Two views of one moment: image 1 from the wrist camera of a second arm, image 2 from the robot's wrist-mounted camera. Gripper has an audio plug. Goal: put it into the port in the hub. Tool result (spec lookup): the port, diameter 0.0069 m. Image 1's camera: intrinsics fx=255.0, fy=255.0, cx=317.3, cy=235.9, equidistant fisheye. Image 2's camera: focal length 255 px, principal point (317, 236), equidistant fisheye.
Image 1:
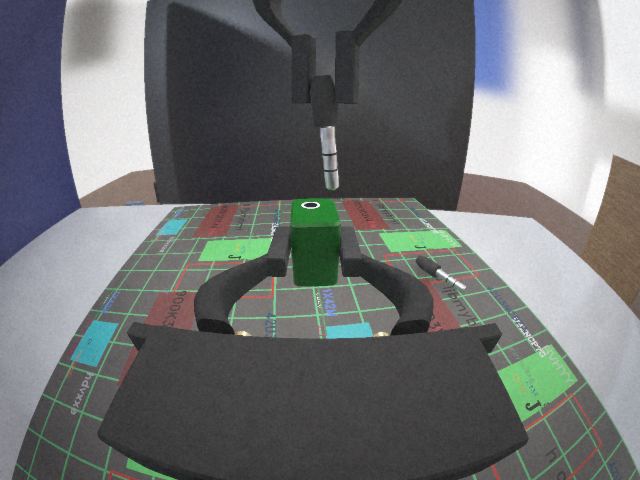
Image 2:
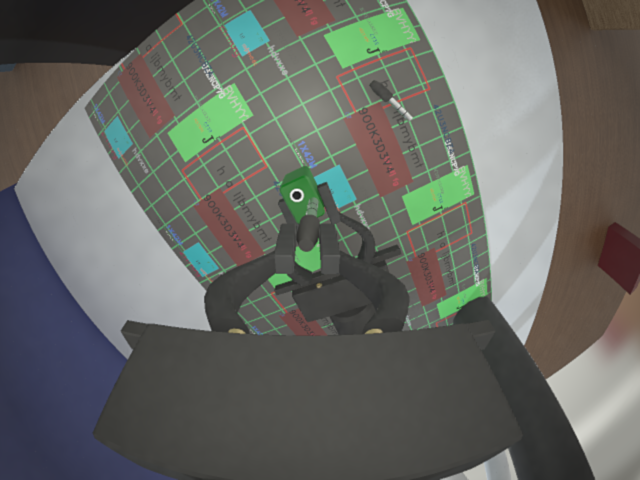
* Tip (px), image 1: (332, 188)
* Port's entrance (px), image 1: (310, 205)
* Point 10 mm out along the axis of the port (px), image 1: (310, 186)
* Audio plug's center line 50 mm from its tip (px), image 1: (322, 80)
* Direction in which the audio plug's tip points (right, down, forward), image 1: [0.10, 0.85, 0.51]
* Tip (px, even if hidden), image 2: (313, 201)
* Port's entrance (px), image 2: (296, 195)
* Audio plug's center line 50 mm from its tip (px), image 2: (306, 243)
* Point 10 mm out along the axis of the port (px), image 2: (296, 200)
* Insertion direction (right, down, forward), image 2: [-0.02, -0.46, 0.89]
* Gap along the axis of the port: 10.5 mm
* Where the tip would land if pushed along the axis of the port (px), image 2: (313, 196)
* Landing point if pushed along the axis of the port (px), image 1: (331, 208)
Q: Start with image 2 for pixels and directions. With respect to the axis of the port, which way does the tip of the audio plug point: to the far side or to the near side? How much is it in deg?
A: Near side, 5°
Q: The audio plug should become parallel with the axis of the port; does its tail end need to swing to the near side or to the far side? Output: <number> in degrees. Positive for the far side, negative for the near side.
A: -5
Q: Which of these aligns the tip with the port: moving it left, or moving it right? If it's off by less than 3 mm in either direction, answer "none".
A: Left
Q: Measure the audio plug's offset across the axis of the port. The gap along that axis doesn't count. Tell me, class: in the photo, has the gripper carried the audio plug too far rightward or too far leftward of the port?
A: It has carried it too far rightward.
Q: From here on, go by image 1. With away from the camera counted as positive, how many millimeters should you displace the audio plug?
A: 4.7 mm
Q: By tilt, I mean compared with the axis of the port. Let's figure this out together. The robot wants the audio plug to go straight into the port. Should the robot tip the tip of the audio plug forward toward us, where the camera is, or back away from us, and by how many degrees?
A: Forward toward us, 3 degrees.
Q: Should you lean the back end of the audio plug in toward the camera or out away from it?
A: away
